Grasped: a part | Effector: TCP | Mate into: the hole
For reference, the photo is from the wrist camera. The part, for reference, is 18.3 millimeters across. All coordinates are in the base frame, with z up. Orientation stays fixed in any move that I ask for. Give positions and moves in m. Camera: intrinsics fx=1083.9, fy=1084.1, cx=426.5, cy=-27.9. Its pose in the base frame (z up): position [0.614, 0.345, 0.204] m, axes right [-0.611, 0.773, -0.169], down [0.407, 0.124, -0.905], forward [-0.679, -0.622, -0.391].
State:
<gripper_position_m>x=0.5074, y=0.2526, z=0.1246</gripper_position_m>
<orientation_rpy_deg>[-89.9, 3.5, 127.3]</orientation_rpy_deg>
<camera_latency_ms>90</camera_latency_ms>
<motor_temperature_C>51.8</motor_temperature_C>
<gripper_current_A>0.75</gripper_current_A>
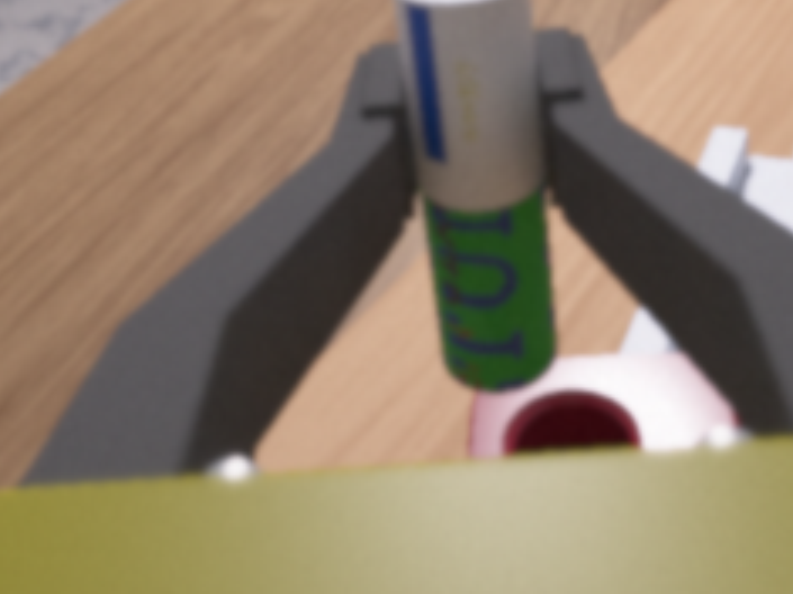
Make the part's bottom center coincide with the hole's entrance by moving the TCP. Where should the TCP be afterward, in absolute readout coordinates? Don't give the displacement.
x=0.5041, y=0.2613, z=0.1074
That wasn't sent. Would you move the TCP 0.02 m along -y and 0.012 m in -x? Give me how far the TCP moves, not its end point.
x=-0.0120, y=-0.0200, z=0.0000
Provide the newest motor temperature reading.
51.8 C
